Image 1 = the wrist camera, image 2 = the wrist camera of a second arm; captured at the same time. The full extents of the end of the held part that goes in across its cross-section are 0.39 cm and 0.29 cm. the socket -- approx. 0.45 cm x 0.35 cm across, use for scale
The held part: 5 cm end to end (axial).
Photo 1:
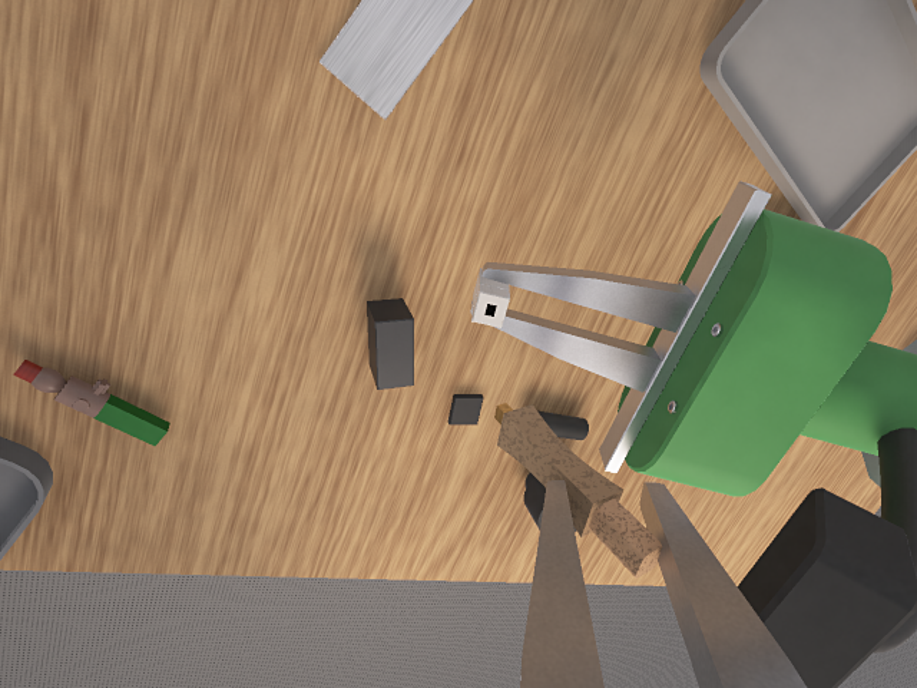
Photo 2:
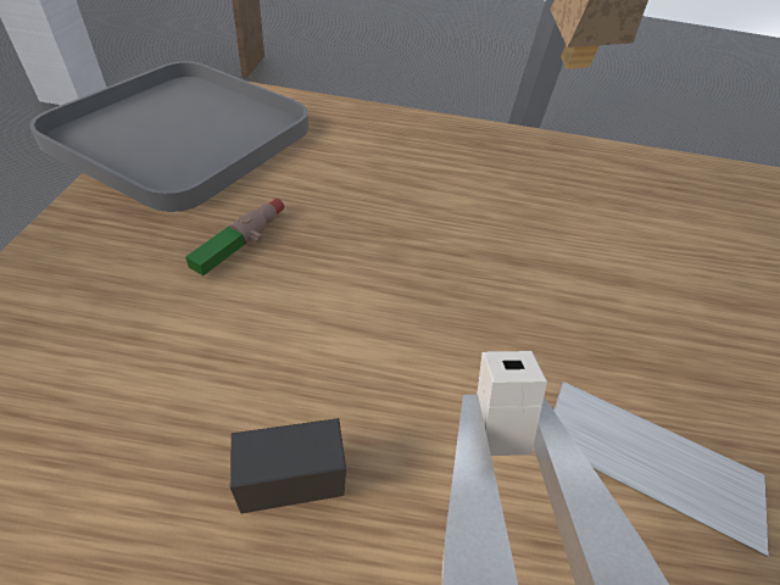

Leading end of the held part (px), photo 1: x=499, y=410
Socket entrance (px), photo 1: x=490, y=310
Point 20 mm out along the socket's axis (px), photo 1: x=491, y=336
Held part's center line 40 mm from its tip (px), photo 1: x=613, y=524
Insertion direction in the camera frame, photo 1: [0.04, -0.47, 0.88]
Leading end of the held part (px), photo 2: x=574, y=62
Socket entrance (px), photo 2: x=513, y=364
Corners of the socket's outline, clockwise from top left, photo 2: x=501, y=360, x=521, y=360, x=525, y=369, x=505, y=369
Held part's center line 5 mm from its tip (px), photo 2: x=587, y=33
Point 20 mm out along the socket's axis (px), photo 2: x=526, y=288
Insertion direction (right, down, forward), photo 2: [0.00, 0.87, 0.49]
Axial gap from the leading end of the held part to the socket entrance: 62.3 mm
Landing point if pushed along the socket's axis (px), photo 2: x=520, y=368
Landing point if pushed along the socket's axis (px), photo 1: x=495, y=307
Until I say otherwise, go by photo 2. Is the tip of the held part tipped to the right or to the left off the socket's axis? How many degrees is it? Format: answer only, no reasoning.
Left, 12°
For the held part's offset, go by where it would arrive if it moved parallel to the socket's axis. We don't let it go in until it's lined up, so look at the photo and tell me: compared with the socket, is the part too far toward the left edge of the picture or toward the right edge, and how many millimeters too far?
Toward the right edge, 1.8 mm
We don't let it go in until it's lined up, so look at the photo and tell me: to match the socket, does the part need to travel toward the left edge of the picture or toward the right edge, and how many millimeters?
Toward the left edge, 1.8 mm
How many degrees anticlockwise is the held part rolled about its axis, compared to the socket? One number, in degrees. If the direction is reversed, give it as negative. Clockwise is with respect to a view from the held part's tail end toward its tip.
7
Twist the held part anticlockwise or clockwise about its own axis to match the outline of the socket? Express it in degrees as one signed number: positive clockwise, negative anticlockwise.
7
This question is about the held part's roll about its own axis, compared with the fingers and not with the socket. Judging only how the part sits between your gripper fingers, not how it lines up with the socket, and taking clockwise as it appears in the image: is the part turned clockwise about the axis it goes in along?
Yes
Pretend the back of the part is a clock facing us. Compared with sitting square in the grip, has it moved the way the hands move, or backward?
It has moved the way the hands move, 9°.
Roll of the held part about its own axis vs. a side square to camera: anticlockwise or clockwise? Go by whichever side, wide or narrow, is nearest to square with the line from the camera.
Anticlockwise
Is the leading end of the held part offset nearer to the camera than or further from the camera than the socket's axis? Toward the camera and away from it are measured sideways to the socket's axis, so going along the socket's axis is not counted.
Nearer
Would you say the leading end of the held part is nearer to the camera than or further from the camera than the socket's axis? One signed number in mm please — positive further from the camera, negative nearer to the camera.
-0.8
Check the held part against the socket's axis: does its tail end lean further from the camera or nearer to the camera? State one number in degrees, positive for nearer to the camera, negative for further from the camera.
33
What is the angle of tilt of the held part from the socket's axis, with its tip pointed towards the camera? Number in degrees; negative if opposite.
-33
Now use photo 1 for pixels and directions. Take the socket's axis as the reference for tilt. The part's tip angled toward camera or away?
toward
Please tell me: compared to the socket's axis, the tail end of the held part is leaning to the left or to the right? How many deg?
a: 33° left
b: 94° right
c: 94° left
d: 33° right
d
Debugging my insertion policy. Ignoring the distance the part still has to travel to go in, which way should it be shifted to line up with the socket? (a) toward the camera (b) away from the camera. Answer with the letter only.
b
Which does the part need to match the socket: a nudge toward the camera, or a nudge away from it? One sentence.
It needs a nudge away from the camera.
